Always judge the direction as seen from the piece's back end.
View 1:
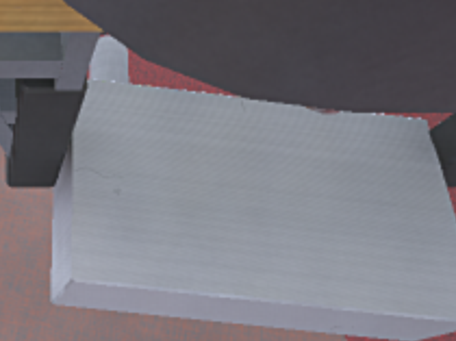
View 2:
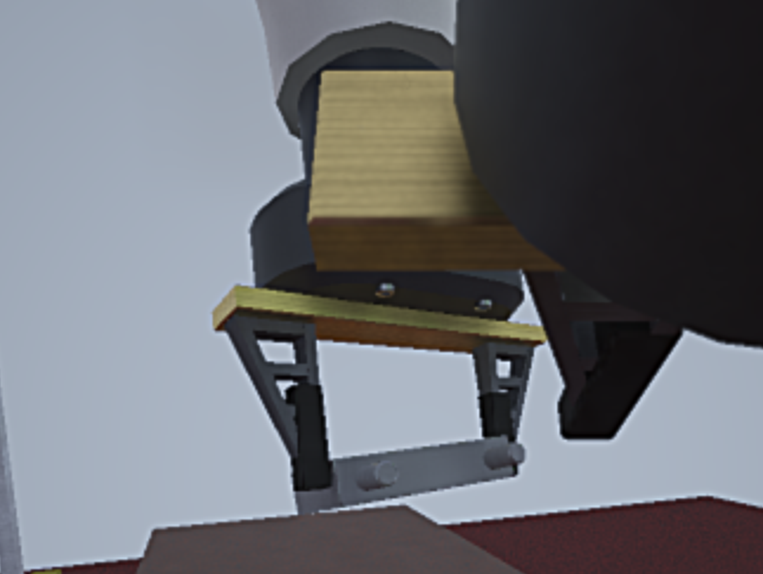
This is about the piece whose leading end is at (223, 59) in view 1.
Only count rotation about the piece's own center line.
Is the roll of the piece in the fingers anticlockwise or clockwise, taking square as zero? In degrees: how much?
Clockwise, 5 deg
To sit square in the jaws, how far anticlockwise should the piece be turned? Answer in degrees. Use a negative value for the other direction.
5
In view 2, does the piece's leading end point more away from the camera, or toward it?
Toward
